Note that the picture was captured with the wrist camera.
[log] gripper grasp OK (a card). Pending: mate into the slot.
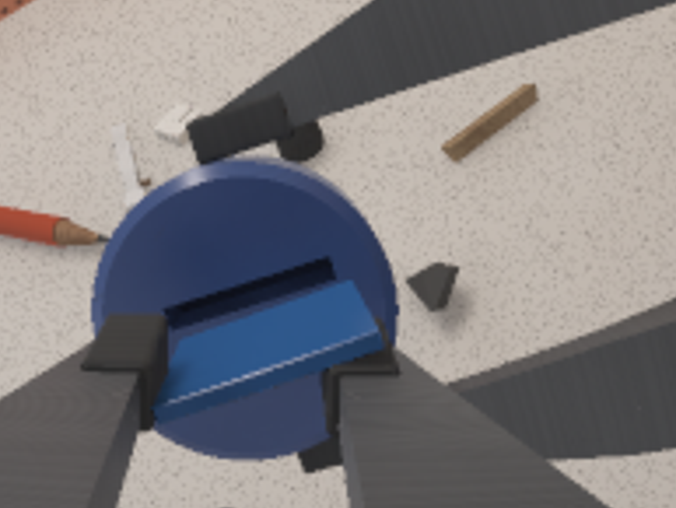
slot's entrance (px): (249, 294)
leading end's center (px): (268, 317)
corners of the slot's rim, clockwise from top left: (162, 308), (329, 255), (336, 279), (170, 331)
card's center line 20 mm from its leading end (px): (267, 351)
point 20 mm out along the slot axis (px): (240, 324)
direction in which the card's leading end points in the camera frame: [-0.01, -0.02, 1.00]
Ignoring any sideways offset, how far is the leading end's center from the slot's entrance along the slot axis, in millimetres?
Can't tell exactly from nearly end-on: roughly 4 to 19 mm. A side view would help.
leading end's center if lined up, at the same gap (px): (244, 311)
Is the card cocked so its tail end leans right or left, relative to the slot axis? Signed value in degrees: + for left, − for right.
-2
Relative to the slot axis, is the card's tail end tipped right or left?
right
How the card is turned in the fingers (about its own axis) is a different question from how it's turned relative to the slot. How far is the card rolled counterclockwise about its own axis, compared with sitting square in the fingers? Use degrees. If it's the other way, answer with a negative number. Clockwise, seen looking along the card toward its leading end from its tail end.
21
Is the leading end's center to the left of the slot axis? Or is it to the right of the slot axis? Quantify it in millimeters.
right, 3.1 mm
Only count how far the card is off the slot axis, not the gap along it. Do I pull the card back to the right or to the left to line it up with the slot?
left
